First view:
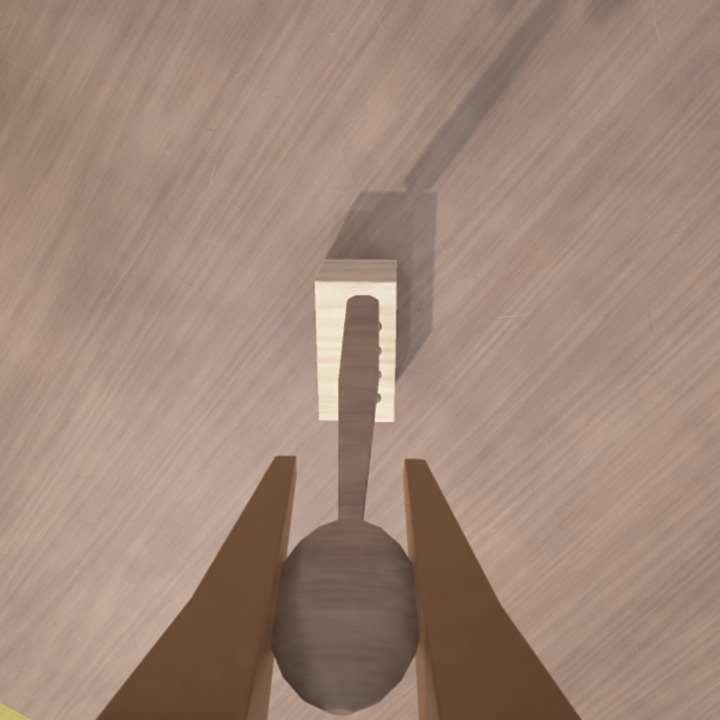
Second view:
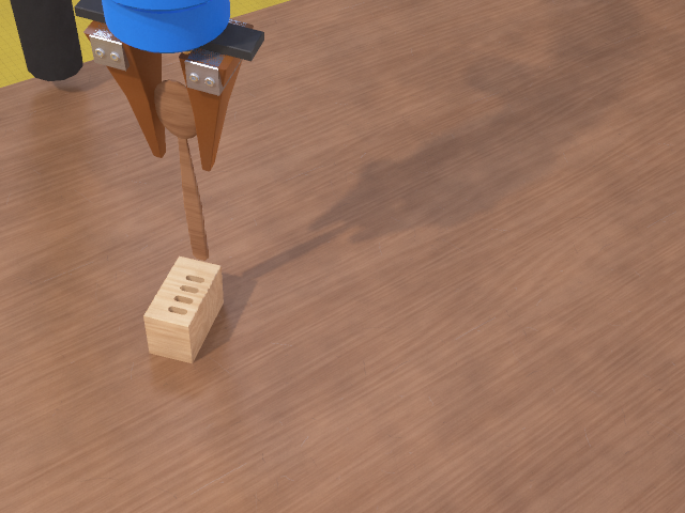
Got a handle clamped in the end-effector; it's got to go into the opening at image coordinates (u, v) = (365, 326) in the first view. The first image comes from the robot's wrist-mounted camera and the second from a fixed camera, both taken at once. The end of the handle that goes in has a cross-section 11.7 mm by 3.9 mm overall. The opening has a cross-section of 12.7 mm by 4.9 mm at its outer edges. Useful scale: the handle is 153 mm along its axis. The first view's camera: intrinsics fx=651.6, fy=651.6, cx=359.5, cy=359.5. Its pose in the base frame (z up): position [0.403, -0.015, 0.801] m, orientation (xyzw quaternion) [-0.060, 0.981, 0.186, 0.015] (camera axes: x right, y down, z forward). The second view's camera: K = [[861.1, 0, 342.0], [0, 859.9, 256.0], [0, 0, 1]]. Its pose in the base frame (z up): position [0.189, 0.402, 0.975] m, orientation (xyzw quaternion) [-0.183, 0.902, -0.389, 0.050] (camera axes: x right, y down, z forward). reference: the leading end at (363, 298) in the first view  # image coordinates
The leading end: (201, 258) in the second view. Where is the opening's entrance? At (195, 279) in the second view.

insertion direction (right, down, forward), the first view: [0.05, -0.36, 0.93]
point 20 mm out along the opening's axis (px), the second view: (193, 257)
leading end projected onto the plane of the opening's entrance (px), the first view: (364, 292)
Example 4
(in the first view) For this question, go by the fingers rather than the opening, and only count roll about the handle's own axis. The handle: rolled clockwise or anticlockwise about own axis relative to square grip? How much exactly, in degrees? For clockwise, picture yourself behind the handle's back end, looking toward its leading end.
anticlockwise, 1°
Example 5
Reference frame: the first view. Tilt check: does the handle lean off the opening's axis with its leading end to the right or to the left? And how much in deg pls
left, 3°
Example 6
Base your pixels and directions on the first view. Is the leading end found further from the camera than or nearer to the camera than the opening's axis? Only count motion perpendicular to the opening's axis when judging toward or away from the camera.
nearer
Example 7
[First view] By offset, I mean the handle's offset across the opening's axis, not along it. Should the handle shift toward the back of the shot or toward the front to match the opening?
Toward the back
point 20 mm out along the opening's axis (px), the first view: (362, 344)
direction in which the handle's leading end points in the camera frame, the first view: [0.03, -0.50, 0.86]
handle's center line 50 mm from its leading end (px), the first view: (359, 369)
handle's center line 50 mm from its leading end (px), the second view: (193, 209)
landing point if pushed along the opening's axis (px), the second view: (202, 265)
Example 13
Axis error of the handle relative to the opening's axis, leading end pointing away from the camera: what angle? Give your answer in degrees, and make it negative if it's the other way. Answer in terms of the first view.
-9
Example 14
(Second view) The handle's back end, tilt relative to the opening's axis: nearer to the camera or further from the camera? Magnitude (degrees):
nearer, 9°
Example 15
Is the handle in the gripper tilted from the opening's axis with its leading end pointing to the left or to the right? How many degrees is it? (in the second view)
right, 3°
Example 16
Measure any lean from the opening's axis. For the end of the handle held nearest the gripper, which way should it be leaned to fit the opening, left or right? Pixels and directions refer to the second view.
right
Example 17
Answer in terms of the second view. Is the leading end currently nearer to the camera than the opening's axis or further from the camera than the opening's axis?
further
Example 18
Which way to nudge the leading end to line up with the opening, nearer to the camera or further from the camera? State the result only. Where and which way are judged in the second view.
nearer
